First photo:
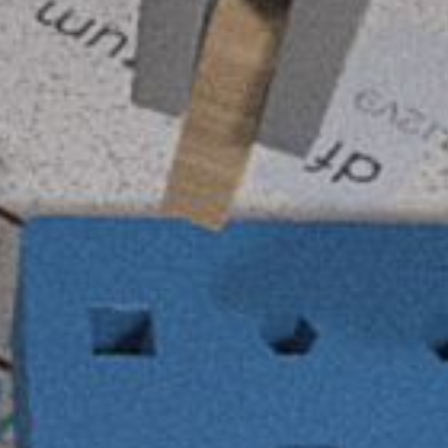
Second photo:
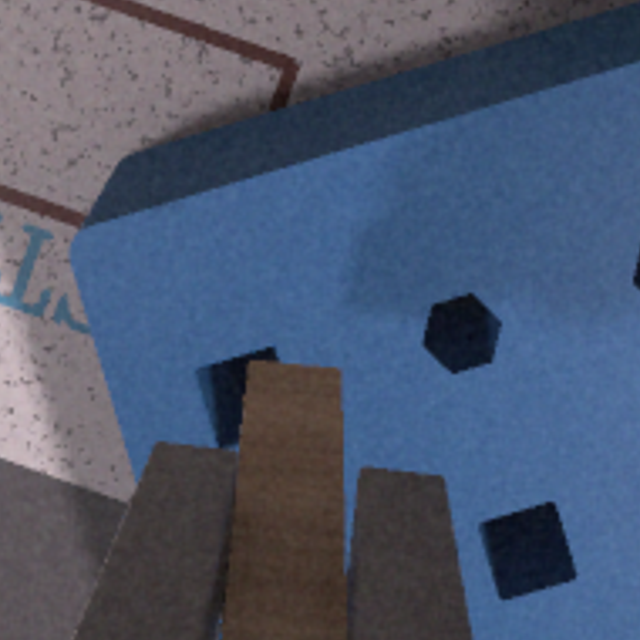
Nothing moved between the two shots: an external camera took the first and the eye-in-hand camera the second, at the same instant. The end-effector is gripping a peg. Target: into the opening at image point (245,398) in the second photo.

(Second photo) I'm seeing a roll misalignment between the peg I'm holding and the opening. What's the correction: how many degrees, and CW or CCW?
23° CCW

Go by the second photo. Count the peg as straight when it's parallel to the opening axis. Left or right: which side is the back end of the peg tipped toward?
Right

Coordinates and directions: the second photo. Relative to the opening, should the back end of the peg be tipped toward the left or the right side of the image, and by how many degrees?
Toward the left side, 3 degrees

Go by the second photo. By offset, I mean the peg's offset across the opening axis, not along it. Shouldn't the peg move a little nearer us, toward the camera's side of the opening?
No

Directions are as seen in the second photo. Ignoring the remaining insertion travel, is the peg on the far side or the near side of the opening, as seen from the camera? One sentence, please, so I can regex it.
It is on the near side.

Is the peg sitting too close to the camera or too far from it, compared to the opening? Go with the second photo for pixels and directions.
Too close

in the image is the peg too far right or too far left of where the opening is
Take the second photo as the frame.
too far right

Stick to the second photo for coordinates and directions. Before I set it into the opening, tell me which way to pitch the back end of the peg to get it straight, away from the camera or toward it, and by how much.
Toward the camera by 4°
